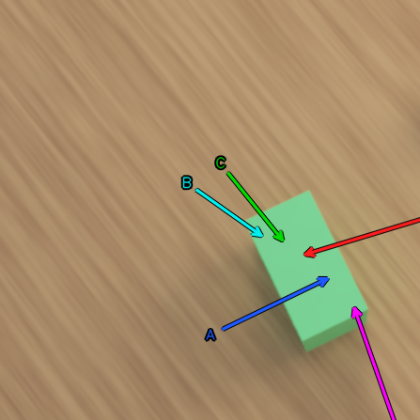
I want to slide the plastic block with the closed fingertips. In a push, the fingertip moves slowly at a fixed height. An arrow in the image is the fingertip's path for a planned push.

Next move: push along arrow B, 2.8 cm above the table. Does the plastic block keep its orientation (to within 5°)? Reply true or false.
true
